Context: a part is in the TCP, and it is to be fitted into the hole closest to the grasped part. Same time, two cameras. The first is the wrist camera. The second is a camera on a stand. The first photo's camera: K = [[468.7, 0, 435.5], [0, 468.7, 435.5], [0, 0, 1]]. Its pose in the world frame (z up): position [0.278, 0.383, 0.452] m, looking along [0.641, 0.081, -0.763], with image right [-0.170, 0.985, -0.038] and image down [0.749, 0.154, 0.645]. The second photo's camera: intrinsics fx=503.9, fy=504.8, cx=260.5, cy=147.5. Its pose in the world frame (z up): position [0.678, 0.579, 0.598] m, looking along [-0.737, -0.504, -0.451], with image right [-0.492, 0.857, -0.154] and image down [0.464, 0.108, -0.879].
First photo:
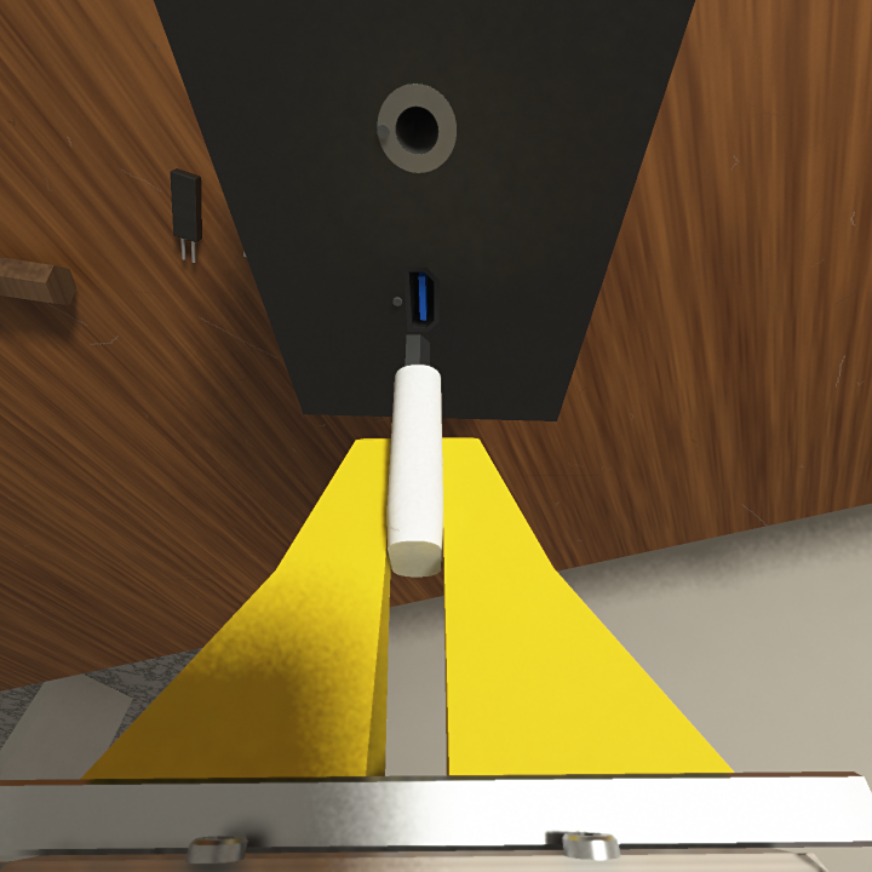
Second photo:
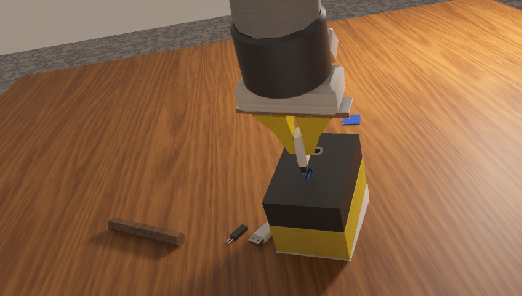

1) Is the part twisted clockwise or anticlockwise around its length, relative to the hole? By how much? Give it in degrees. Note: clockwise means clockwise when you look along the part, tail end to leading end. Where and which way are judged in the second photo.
0°
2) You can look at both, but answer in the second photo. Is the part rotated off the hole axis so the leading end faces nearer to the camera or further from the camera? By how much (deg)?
Further, 2°
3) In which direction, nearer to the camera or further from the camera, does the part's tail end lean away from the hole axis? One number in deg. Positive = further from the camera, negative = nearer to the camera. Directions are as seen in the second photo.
-2
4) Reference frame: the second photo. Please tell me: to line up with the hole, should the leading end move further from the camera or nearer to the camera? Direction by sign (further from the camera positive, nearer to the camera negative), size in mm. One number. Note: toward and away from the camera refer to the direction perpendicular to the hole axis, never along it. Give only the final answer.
4.5
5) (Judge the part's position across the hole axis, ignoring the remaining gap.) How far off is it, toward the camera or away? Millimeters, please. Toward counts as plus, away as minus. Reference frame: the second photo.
+4.5 mm
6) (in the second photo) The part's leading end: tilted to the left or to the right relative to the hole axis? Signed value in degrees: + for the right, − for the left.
-2
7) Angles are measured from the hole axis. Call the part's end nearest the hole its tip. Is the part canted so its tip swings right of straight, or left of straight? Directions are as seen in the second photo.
Left
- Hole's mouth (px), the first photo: [422, 301]
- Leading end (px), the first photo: [419, 359]
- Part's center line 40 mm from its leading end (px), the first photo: [416, 542]
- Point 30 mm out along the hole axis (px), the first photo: [412, 409]
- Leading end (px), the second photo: [305, 168]
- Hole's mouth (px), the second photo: [309, 174]
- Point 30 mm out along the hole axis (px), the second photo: [303, 150]
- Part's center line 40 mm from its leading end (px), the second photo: [299, 134]
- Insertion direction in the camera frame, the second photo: [0.23, 0.75, 0.62]
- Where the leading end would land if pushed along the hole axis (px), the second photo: [307, 177]
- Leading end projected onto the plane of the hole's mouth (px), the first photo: [422, 320]
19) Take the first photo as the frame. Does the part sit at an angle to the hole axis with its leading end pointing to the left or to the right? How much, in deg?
Left, 3°
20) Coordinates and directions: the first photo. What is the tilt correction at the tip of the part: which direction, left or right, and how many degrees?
Right, 3°
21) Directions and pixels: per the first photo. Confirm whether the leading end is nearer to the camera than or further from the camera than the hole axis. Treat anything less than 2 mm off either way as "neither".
Further
